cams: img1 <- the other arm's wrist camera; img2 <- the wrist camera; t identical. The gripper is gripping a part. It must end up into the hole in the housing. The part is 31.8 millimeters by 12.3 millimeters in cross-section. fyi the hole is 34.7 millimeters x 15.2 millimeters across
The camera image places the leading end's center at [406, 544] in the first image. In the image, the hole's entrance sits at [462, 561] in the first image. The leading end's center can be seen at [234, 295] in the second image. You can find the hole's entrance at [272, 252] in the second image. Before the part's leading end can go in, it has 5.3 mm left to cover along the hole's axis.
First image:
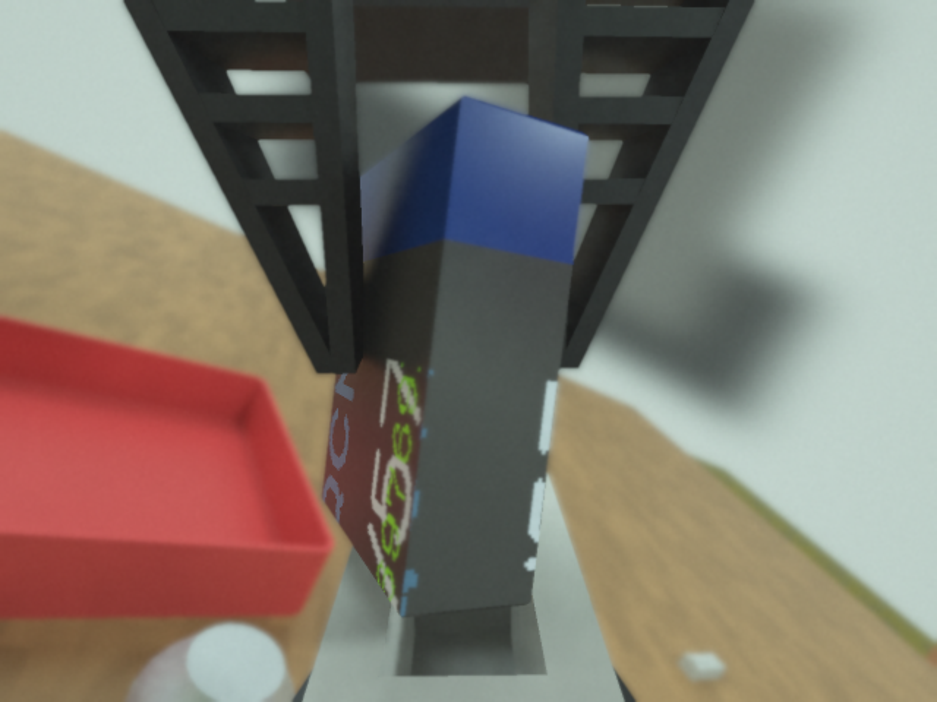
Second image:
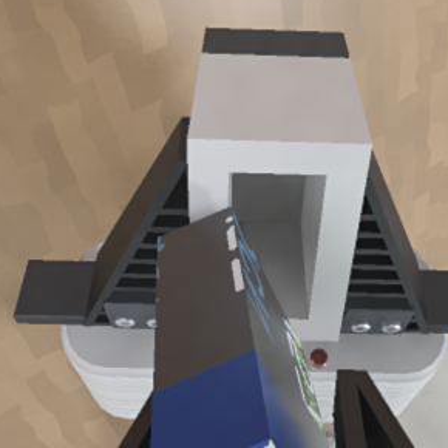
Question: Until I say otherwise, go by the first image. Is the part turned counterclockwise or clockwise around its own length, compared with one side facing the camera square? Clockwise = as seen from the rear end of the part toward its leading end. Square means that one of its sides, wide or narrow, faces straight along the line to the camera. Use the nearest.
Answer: Counterclockwise
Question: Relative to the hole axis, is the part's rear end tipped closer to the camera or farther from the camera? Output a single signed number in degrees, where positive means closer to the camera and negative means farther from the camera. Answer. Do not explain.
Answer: -12
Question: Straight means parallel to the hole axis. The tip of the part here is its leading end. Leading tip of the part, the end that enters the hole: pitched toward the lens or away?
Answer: Toward the lens
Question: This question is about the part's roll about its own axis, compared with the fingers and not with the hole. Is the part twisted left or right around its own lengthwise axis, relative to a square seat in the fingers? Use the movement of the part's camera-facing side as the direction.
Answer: Right
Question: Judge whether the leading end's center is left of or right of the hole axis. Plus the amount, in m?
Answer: 0.006 m left
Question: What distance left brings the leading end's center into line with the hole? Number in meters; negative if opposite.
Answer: -0.006
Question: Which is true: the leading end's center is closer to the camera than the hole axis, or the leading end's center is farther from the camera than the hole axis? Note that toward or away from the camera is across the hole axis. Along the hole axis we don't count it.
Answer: Closer
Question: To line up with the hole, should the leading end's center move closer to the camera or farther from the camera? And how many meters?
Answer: 0.004 m farther
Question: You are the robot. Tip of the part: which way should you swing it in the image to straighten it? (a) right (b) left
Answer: a
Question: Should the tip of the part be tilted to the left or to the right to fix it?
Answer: The tip should be tilted to the right.
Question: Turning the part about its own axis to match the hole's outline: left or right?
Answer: Left
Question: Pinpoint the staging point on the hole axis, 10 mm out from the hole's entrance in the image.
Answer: [461, 484]
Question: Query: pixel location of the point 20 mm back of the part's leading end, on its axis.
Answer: [427, 362]
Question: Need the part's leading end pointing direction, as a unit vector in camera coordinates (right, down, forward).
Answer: [-0.12, 0.99, 0.03]
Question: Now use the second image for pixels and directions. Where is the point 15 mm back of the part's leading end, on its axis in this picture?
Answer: [244, 364]
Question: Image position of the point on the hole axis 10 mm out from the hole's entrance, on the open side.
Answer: [273, 302]
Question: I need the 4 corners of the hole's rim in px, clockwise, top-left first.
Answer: [228, 172], [327, 174], [308, 319], [226, 317]
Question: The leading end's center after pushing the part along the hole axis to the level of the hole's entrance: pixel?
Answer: [235, 269]
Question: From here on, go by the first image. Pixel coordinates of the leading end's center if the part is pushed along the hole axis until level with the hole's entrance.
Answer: [407, 586]
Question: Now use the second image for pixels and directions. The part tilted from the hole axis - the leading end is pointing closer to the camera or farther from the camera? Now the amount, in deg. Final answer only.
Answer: 13° farther
